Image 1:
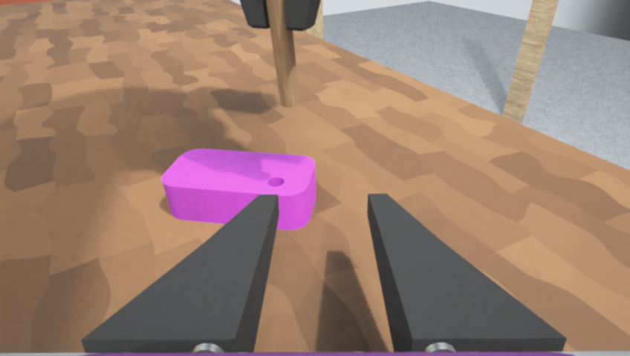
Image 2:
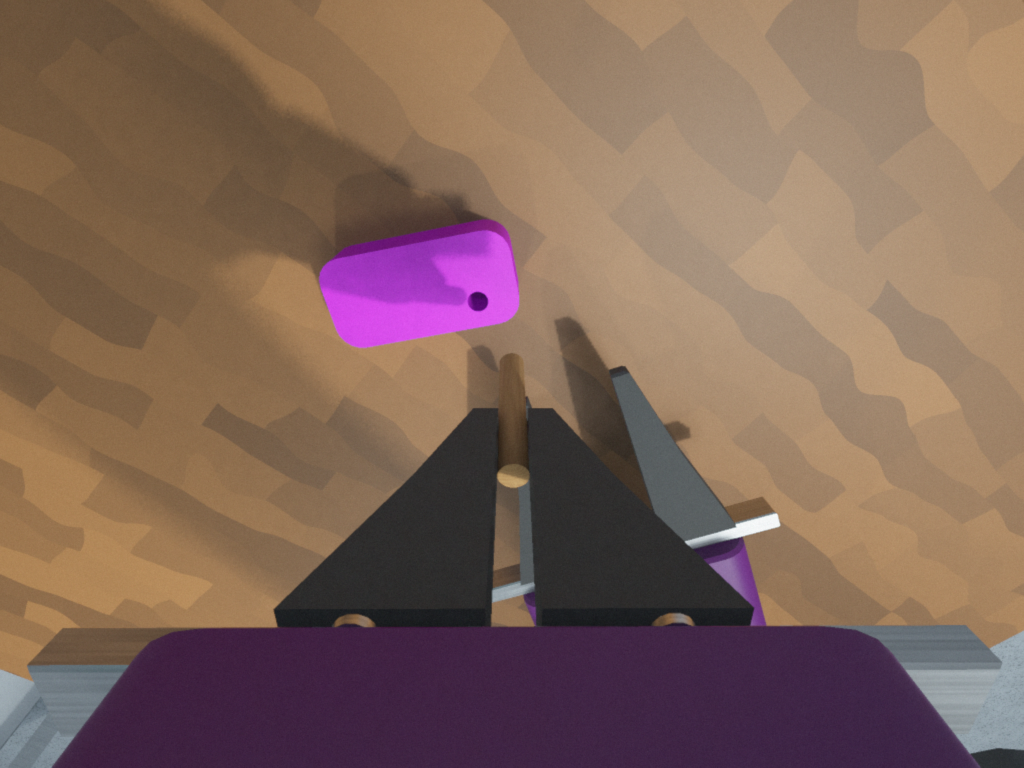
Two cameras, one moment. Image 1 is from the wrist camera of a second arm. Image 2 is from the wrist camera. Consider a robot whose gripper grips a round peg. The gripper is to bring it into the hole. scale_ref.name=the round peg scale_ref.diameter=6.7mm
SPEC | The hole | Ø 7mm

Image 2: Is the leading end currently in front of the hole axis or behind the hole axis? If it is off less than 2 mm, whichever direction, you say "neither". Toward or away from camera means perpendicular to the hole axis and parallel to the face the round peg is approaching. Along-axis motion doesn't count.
Behind
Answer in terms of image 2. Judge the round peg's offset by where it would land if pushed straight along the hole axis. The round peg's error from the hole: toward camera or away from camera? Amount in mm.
Away from camera, 3 mm.
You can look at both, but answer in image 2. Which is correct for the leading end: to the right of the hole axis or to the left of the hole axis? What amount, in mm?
Right, 11 mm
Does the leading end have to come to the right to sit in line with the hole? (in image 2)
No
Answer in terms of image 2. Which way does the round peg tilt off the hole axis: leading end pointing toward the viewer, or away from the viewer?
Toward
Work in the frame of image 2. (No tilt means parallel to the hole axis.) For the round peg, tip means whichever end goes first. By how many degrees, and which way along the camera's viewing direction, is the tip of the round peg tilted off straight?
7° toward the camera
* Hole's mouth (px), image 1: (276, 181)
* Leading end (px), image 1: (290, 102)
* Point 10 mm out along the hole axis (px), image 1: (273, 161)
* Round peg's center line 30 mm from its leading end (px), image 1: (279, 11)
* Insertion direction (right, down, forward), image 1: [0.02, 0.83, 0.56]
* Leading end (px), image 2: (511, 363)
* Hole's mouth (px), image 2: (478, 301)
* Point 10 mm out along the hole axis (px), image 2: (476, 312)
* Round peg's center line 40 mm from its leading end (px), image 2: (513, 465)
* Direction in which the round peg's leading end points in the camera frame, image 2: [-0.01, -0.57, 0.82]
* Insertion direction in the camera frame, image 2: [0.00, -0.47, 0.88]
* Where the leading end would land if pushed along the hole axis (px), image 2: (511, 314)
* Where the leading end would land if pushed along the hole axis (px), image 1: (296, 192)
